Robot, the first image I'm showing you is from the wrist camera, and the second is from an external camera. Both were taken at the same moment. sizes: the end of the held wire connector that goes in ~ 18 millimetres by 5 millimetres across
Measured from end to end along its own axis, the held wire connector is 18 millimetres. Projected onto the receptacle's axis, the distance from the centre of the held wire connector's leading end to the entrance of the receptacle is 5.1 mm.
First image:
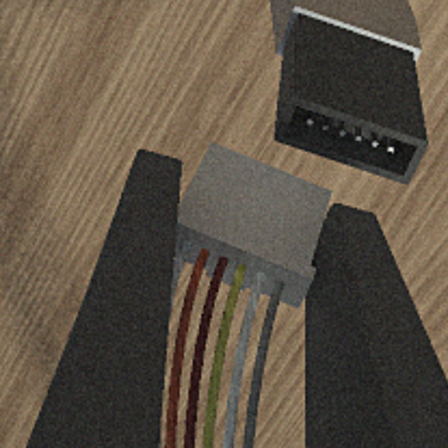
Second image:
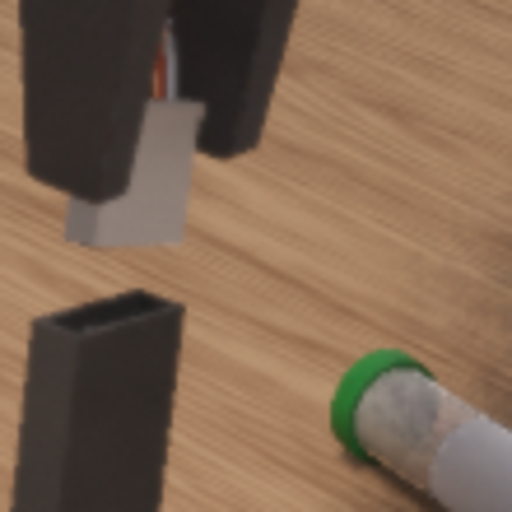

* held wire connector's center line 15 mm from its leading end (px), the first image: (239, 247)
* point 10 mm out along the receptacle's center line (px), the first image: (351, 180)
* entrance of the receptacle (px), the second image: (109, 312)
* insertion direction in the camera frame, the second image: [-0.12, 0.96, 0.25]
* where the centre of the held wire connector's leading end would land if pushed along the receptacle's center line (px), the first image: (268, 158)
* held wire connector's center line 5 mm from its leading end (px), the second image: (128, 203)
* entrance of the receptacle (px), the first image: (350, 141)
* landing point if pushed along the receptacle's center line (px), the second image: (118, 281)
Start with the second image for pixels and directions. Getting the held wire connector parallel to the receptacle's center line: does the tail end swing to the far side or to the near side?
near side
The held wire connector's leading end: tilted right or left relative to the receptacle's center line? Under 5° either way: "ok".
ok
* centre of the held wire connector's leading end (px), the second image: (123, 243)
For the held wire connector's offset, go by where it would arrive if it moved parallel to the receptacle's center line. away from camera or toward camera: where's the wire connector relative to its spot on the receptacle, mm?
away from camera, 12.1 mm
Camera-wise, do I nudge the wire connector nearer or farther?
nearer
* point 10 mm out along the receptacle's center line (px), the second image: (118, 235)
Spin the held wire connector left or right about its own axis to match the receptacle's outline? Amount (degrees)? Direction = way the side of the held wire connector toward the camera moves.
left, 1°
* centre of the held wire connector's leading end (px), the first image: (266, 178)
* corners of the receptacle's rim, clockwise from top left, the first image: (296, 105), (418, 146), (403, 176), (283, 136)
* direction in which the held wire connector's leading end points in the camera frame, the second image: [-0.12, 0.99, 0.07]
